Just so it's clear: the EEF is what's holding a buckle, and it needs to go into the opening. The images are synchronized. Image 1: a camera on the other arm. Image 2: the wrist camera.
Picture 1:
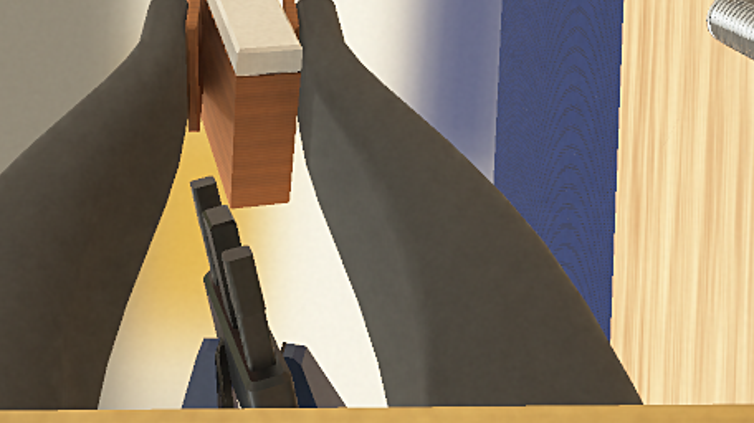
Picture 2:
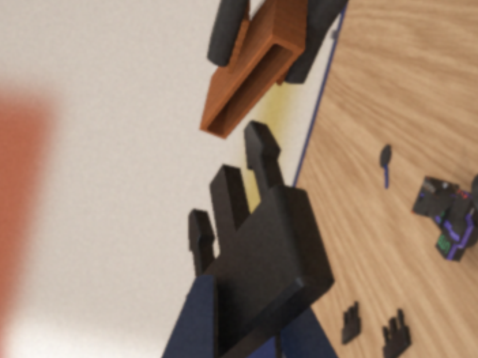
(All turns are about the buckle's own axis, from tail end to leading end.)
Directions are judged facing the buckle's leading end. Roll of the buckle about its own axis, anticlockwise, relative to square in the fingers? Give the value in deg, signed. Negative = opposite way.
26
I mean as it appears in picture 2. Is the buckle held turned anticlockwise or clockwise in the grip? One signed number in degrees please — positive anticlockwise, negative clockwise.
-26
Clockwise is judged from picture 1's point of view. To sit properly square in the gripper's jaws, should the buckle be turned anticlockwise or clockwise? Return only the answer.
clockwise
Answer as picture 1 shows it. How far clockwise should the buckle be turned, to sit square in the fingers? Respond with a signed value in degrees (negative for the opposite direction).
26
